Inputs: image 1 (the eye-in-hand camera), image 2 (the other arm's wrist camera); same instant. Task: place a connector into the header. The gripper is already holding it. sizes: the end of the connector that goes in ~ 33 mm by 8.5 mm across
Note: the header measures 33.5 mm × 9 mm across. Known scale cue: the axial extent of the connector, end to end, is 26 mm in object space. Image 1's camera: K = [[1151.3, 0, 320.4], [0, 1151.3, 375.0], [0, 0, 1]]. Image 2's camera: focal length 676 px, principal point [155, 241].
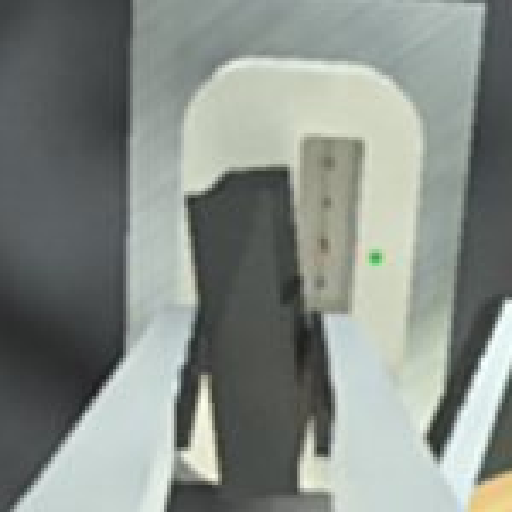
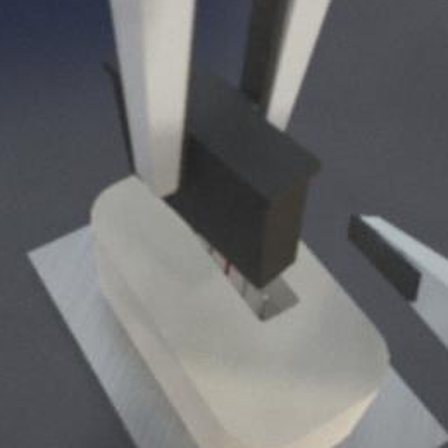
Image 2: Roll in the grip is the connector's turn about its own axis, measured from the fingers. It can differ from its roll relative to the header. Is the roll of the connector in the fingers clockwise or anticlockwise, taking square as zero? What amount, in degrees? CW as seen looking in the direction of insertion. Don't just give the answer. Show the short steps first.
Across its leading end, its midline runs from [189, 226] to [227, 198]
Square in the fingers, that would run from [186, 224] to [229, 200]
So it's rolled about 9° anticlockwise
So: Anticlockwise, 9 degrees

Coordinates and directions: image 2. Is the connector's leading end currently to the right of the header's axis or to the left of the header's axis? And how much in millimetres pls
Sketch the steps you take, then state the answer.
Leading end at [208, 212], header at [230, 246]
Gap along the axis ≈ 18.4 mm
Pushed straight in, it lands at [203, 270]
Its miss has a component of 24.3 px to the left
Scale that way ≈ 5.23 px/mm
Offset = 24.3 / 5.23 = 4.6 mm
So: Left, 4.6 mm

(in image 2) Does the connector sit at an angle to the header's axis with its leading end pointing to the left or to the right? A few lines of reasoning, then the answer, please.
Leading end at [208, 212]
20 mm back along its center line: [204, 133]
If it were straight, that would be at [215, 128]
The difference has a component of 10.3 px to the left
At about 7.03 px/mm, that's 10.3 / 7.03 = 1.5 mm
Its tail end leans asin(1.5 / 20) = 4° that way, so its leading end points to the right
So: Right

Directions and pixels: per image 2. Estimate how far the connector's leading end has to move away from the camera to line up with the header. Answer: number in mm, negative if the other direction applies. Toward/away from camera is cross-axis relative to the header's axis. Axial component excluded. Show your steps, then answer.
Image 2: leading end at [208, 212], header at [230, 246]
Image 1: leading end at [270, 295], header at [325, 253]
Let g be the gap along the axis, d the offset away from image 2's camera, and s the offset to the right in image 2
s ≈ -4.6 mm
In image 2 it looks 5.2 mm out along the axis: 0.56 g + 0.82 d + 0.03 s = 5.2
In image 1 it looks 4.4 mm out along the axis: 0.21 g - 0.63 d + 0.75 s = 4.4
Solving: g = 18.7 mm, d = -6.2 mm
So: 6.2

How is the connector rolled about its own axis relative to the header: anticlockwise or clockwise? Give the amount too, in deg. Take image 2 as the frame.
Anticlockwise, 9 degrees

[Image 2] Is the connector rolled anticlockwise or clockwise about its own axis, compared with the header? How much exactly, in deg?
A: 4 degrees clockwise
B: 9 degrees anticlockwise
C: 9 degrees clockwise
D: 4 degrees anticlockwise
B

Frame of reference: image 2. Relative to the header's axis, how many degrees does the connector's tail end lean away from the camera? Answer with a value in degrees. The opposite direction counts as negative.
-3
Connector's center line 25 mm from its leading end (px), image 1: [244, 350]
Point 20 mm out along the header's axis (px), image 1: [329, 287]
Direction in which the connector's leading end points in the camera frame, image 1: [0.07, -0.31, 0.95]
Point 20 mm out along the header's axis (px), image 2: [240, 181]
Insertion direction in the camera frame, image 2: [0.01, 0.57, 0.82]
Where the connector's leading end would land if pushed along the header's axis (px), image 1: [272, 263]
